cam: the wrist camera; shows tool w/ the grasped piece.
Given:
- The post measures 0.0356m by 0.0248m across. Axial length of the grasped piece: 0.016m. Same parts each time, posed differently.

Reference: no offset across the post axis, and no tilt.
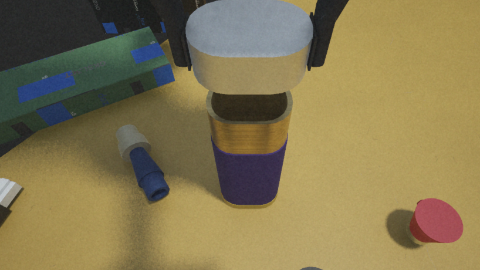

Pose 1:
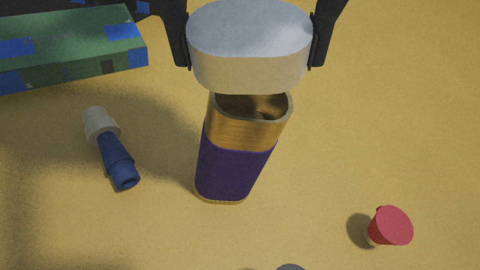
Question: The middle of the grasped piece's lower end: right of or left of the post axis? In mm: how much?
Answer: 5 mm left
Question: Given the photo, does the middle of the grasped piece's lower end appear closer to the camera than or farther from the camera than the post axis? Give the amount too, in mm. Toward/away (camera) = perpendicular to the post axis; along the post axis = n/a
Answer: 3 mm closer
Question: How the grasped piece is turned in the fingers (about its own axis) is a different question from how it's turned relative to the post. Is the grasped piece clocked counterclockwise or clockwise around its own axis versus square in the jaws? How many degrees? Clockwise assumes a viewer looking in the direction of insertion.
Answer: 0°

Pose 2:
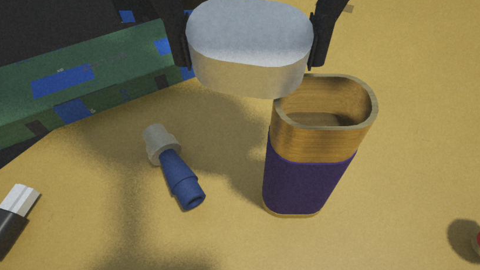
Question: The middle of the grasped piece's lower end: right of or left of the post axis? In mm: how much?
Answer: 28 mm left
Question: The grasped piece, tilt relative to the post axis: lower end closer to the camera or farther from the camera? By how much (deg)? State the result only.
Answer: 4° farther
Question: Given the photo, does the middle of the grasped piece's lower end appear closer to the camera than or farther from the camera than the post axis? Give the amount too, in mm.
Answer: 9 mm farther
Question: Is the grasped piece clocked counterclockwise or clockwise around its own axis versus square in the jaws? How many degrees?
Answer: 9° clockwise

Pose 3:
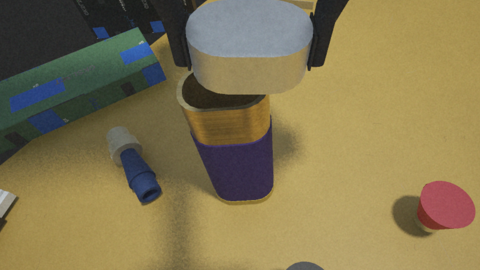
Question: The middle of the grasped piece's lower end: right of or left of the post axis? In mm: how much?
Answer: 11 mm right
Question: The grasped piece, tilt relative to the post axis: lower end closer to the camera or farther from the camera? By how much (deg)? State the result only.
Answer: 1° farther
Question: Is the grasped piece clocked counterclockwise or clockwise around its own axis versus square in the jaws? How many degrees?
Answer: 0°

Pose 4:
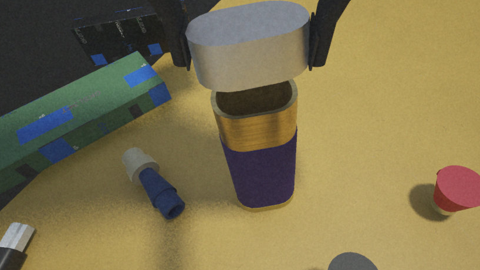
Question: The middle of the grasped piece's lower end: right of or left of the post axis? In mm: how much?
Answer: 1 mm right
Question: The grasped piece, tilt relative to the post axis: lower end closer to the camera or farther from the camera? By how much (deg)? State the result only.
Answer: 10° closer
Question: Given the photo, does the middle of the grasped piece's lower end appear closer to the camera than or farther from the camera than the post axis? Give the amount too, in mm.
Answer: 3 mm closer
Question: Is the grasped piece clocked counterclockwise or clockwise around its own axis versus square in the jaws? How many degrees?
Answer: 11° counterclockwise

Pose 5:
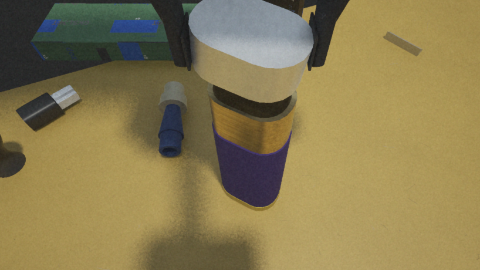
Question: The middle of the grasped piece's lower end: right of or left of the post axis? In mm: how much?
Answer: 2 mm left
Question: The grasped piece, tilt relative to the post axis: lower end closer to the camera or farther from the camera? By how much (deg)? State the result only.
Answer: 2° farther
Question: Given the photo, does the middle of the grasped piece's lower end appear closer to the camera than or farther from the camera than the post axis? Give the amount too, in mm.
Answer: 1 mm farther
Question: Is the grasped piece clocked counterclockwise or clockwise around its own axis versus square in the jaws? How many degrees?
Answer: 25° clockwise
